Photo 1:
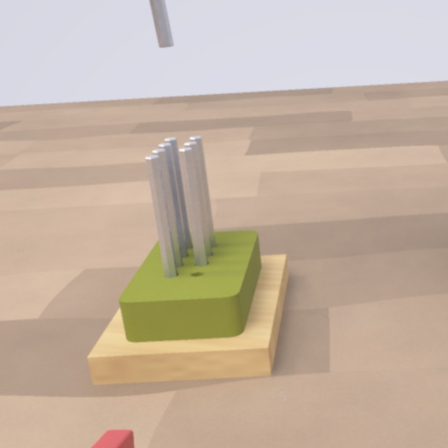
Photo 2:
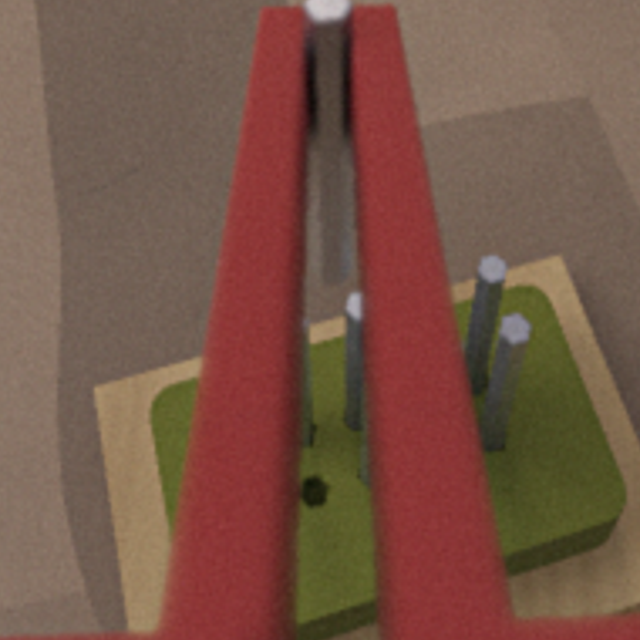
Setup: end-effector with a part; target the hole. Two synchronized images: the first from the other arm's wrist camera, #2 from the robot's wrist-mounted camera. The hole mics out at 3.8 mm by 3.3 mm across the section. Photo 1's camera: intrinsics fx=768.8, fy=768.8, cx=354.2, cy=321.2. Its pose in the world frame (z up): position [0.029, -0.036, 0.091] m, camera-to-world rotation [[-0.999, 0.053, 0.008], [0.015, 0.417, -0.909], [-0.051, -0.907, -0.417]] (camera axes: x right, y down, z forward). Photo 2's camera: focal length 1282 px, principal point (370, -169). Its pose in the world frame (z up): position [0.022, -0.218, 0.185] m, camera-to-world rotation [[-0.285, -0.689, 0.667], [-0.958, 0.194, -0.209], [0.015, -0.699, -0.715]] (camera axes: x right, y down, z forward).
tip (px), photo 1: (166, 47)
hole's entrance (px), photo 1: (197, 273)
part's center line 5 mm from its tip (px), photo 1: (162, 24)
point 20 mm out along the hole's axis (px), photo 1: (186, 201)
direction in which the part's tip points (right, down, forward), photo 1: [0.12, 0.91, 0.40]
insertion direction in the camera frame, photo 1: [0.05, 0.91, 0.42]
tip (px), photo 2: (332, 269)
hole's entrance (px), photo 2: (314, 491)
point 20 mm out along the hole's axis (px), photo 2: (311, 430)
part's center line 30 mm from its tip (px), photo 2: (329, 57)
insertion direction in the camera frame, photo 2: [-0.01, 0.70, 0.72]
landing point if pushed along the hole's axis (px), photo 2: (335, 484)
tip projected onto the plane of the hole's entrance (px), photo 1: (199, 270)
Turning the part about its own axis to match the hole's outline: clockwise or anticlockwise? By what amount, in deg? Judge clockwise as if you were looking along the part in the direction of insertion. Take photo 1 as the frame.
anticlockwise, 15 degrees
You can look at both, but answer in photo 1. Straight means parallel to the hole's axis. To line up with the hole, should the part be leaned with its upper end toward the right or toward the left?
Its upper end should be leaned toward the right.
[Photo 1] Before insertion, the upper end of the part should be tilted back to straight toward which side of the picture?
Right
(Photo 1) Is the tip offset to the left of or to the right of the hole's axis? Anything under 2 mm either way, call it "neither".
neither
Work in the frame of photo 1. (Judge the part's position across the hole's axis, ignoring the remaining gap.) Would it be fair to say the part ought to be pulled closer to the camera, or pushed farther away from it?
pulled
